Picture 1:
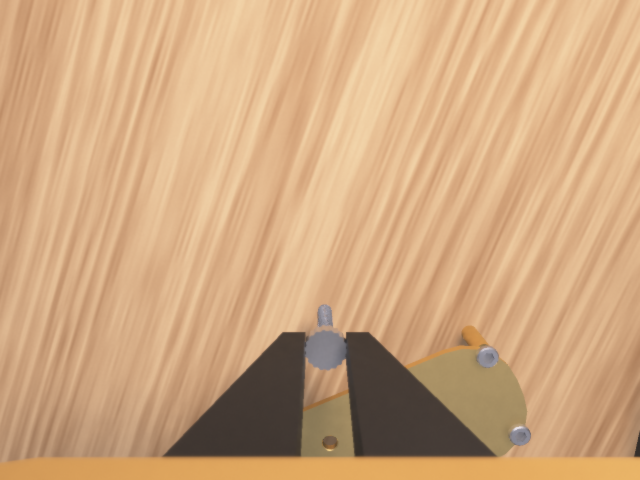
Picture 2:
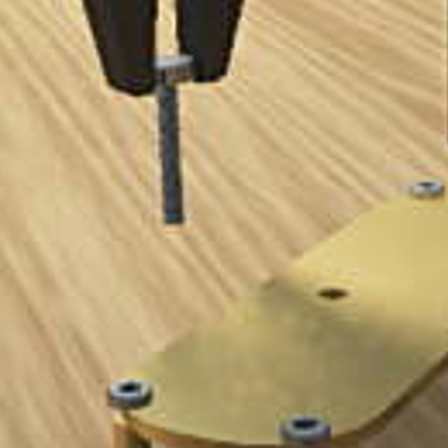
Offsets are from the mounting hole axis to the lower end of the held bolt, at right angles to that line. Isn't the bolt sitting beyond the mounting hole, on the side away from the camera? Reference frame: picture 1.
No

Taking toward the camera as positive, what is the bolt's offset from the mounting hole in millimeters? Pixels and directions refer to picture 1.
41.3 mm
